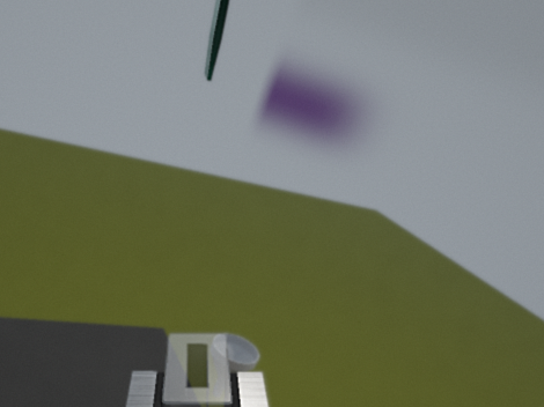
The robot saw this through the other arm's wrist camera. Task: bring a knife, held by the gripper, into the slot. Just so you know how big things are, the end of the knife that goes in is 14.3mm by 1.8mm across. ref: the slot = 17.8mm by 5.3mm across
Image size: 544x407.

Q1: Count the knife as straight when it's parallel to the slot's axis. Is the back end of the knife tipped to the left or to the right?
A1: right
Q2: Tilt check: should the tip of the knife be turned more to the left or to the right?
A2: right
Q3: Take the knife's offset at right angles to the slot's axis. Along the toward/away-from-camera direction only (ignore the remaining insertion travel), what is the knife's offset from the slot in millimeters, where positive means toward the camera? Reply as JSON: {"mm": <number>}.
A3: {"mm": -16.1}
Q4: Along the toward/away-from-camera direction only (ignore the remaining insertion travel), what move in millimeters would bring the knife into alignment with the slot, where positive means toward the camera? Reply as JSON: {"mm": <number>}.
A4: {"mm": 16.1}
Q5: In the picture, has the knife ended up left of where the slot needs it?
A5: No
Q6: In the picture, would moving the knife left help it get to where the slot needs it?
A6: Yes
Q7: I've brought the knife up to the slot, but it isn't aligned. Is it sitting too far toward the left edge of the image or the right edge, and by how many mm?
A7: The right edge, 1.8 mm
